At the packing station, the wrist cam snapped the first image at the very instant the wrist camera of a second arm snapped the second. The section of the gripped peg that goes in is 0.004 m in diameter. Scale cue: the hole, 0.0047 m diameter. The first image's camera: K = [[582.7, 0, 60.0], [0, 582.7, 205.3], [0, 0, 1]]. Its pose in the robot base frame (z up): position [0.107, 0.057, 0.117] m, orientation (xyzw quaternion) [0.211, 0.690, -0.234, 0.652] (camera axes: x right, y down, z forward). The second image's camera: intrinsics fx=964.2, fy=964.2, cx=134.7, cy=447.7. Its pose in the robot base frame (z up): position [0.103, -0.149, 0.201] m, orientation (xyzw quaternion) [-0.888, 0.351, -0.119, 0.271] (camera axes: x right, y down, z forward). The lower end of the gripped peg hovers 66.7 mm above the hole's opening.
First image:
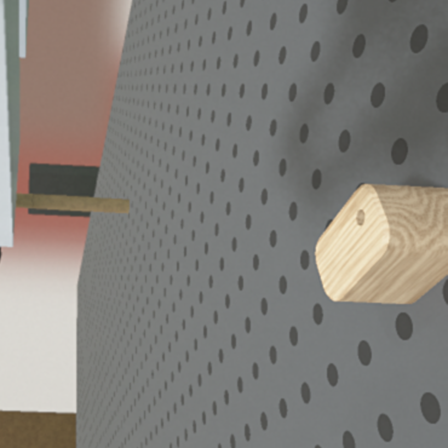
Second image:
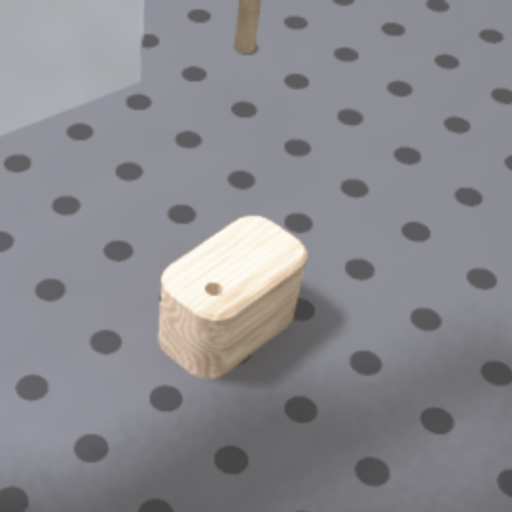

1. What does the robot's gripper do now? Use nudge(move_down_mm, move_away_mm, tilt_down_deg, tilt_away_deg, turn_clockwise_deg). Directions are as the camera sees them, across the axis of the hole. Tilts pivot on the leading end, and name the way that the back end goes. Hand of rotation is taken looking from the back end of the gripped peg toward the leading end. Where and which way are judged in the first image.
nudge(0.0, 0.0, 0, 0, 0)
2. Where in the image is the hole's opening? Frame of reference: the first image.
[360, 217]
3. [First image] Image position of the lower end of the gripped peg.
[128, 206]
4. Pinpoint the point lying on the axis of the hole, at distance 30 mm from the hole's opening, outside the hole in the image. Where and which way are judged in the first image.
[256, 212]
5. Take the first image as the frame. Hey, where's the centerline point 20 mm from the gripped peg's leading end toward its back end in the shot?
[57, 202]
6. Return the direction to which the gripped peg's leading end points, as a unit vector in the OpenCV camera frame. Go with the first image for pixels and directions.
[1.00, 0.05, 0.05]
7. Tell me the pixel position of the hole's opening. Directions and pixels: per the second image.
[214, 288]
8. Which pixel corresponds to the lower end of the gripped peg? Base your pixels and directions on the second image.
[244, 47]
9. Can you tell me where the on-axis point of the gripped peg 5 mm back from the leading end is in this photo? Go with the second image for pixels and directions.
[247, 23]
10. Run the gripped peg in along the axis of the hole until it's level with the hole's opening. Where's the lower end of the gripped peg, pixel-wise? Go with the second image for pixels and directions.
[214, 288]
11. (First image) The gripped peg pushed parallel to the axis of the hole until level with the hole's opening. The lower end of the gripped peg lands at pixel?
[360, 217]
